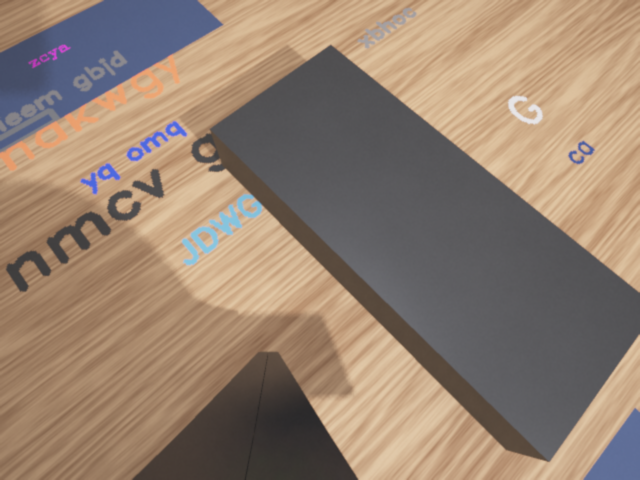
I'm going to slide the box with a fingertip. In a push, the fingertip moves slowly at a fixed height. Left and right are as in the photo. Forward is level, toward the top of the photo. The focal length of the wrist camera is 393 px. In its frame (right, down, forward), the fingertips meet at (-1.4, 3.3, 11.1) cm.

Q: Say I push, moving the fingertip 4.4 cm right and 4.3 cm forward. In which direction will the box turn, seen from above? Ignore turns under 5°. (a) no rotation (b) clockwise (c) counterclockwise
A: a

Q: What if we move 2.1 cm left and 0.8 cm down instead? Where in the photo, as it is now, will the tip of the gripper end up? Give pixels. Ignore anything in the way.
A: (200, 360)
